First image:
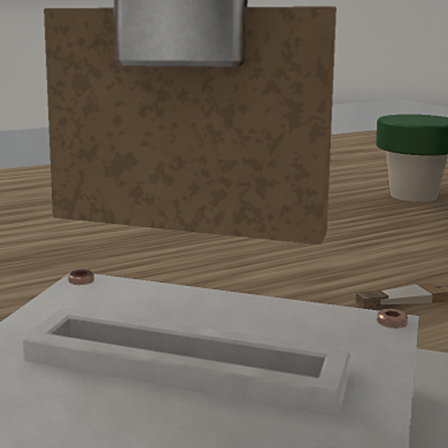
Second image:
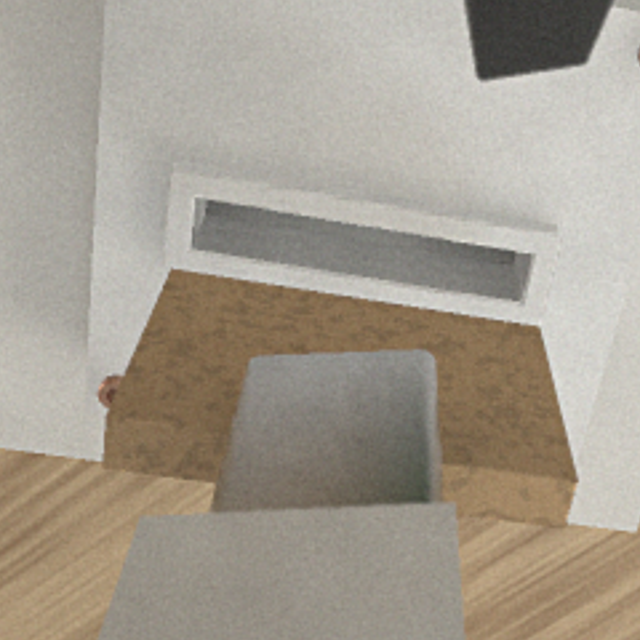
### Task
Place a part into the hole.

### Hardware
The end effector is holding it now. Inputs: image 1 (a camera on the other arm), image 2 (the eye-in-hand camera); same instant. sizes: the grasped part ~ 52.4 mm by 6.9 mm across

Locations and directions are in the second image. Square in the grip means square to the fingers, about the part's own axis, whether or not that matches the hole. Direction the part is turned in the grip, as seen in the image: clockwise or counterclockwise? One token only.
clockwise
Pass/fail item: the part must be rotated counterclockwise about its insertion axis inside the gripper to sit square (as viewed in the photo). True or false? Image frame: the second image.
True
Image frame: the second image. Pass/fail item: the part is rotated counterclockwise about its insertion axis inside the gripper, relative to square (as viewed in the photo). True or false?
False
